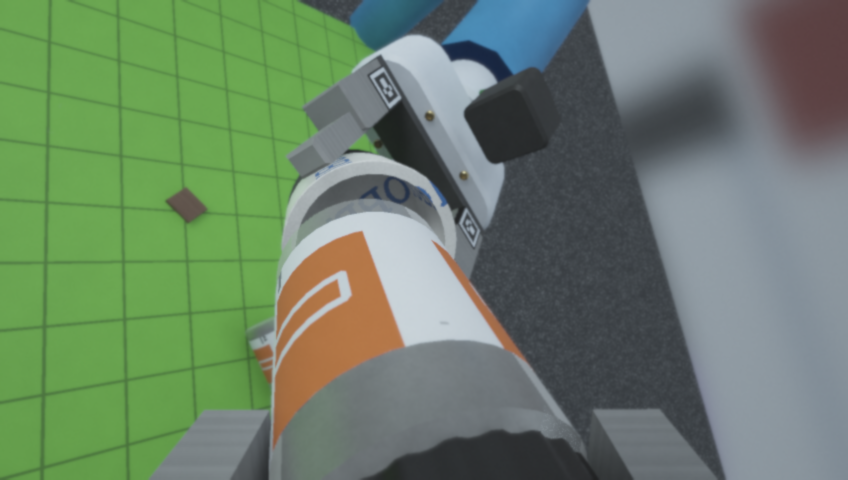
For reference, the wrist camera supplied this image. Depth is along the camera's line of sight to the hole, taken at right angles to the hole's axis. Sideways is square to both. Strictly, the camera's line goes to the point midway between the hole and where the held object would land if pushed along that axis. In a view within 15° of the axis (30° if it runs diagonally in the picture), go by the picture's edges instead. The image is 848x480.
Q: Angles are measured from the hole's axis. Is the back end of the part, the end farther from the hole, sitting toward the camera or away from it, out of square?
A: Away from it
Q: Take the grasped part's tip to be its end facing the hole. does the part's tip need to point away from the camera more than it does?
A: yes
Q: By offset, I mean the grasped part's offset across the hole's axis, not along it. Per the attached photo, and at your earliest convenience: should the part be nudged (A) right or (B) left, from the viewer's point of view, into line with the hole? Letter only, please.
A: A
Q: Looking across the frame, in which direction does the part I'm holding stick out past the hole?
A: To the left.
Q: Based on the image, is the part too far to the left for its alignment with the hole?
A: Yes
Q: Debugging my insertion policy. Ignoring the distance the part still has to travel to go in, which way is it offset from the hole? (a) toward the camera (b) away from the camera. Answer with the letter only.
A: a
